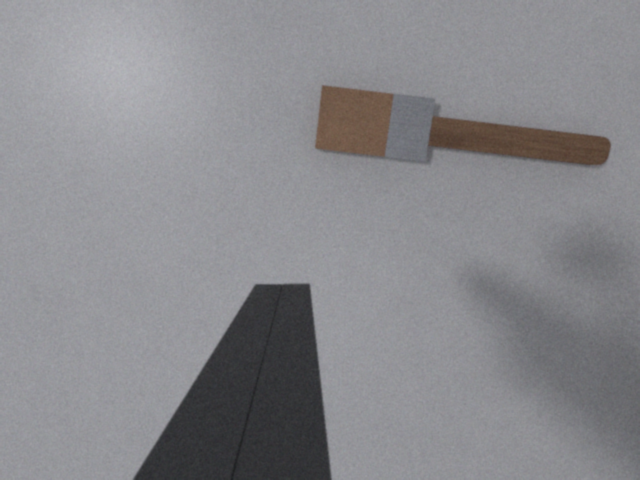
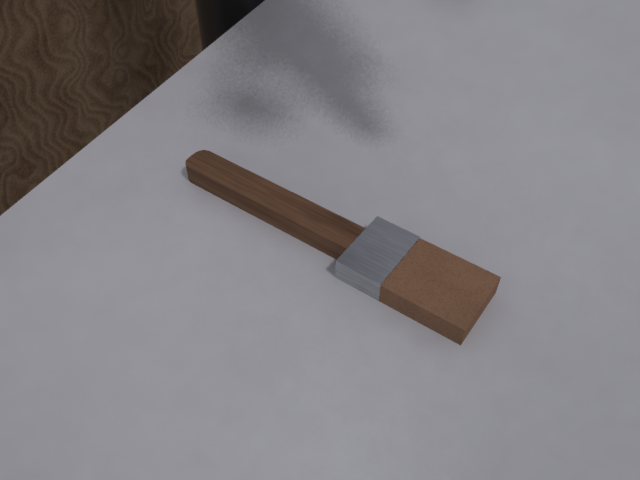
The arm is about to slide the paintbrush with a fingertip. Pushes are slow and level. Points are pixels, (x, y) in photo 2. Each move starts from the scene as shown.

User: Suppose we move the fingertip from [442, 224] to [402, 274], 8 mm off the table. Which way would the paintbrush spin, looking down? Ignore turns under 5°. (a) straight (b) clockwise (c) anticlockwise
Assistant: b

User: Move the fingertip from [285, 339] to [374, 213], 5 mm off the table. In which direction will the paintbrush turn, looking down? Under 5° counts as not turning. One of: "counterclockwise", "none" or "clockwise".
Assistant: counterclockwise

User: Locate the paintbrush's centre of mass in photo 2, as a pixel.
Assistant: [347, 241]
